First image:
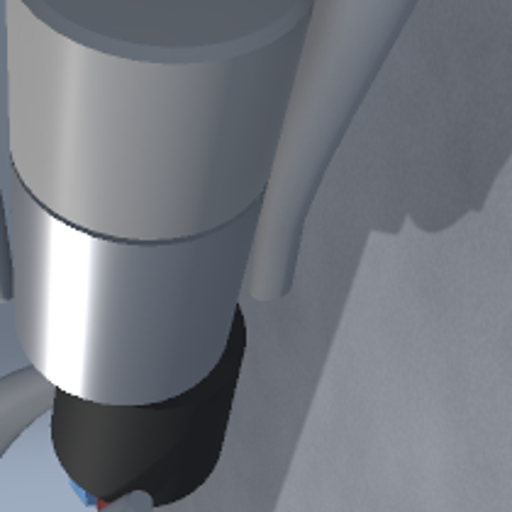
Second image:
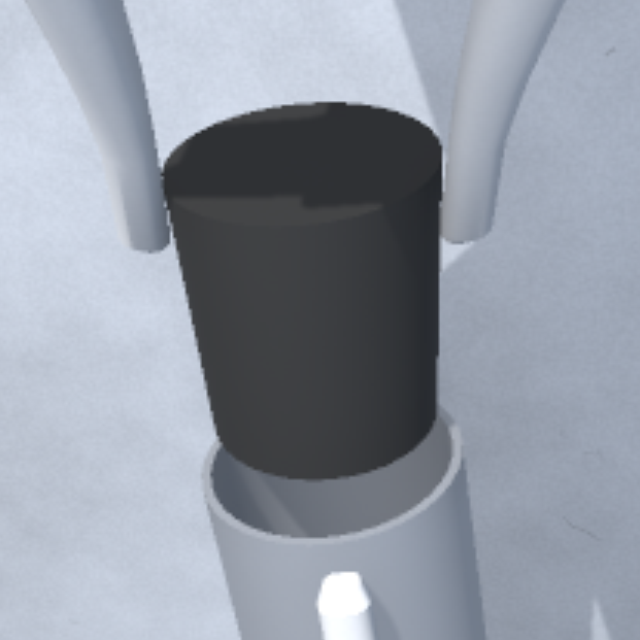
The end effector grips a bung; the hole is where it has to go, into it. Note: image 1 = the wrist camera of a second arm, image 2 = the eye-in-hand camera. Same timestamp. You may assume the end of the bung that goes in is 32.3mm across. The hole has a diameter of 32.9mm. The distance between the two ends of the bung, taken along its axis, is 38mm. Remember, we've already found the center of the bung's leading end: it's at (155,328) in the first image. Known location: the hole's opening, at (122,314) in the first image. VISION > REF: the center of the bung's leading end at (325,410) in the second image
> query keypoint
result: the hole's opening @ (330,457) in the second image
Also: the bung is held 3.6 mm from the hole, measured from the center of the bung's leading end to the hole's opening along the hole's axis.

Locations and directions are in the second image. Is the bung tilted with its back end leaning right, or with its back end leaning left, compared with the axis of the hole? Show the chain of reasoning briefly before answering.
Leading end at (325,410)
30 mm back along its center line: (306,215)
If it were straight, that would be at (289,216)
The difference has a component of 17.3 px right
At about 8.02 px/mm, that's 17.3 / 8.02 = 2.2 mm
Its back end leans asin(2.2 / 30) = 4° that way, so its leading end points left
Answer: right

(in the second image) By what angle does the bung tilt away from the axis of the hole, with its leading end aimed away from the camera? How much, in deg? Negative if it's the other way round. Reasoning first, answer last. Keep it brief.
If it were straight, the bung would be seen about 55° from end-on
It's seen about 55° from end-on
Its back end leans 55 - 55 = 0°
Answer: 0

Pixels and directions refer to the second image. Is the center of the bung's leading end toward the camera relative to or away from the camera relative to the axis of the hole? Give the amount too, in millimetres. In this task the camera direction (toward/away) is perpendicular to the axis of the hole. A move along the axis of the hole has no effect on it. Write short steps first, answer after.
The second image: leading end at (325,410), hole at (330,457)
The first image: leading end at (155,328), hole at (122,314)
Let g be the gap along the axis, d the offset away from the second image's camera, and s the offset to the right in the second image
s ≈ 0.4 mm
In the second image it looks 6.4 mm out along the axis: 0.8 g + 0.6 d = 6.4
In the first image it looks 5.8 mm across the axis (right is positive): 1.0 d = 5.8
Solving: g = 3.6 mm, d = 5.8 mm
Answer: 5.8 mm away
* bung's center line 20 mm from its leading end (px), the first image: (145,385)
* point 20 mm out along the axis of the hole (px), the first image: (114,380)
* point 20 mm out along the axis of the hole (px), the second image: (307,332)
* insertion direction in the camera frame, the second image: [0.17, 0.82, 0.55]
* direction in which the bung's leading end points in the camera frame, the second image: [0.10, 0.82, 0.56]
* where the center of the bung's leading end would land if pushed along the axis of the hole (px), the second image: (329,431)
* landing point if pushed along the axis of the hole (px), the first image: (157,316)

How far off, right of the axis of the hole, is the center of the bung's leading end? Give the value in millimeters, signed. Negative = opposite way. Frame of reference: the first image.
+5.8

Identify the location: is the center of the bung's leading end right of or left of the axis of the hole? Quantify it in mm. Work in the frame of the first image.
5.8 mm right
